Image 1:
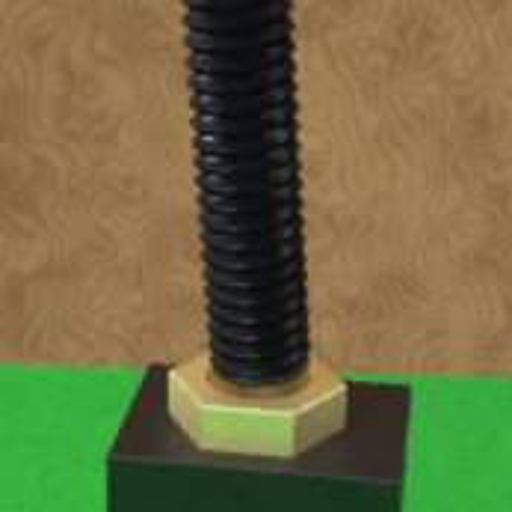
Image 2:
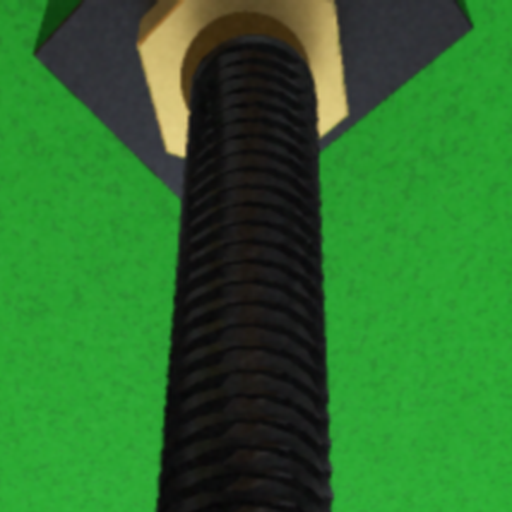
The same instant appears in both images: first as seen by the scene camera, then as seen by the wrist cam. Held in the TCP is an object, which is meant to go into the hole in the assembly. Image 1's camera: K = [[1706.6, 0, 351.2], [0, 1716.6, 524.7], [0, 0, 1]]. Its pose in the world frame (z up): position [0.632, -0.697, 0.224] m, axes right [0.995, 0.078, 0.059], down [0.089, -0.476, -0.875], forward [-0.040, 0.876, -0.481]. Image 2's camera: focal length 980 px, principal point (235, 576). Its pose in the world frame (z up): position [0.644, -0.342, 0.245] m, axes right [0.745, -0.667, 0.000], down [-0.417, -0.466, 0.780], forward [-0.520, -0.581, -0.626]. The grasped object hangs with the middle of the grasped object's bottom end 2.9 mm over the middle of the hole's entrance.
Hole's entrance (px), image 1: (258, 377)
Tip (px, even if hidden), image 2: (254, 93)
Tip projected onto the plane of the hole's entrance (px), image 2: (253, 85)
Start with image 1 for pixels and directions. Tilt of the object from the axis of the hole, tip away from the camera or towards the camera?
Away
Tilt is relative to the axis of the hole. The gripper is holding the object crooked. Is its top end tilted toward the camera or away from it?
toward
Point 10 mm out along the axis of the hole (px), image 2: (245, 112)
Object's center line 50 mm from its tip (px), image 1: (244, 110)
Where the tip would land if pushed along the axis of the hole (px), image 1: (260, 380)
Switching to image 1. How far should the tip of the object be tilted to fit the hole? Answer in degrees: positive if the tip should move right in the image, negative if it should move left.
-5.3°
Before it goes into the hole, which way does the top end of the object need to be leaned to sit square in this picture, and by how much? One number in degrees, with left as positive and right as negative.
-5.3°
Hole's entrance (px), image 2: (245, 81)
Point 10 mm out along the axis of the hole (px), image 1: (259, 329)
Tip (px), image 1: (261, 366)
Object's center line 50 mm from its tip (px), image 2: (248, 319)
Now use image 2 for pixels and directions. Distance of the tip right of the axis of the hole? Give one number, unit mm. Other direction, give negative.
+1.3
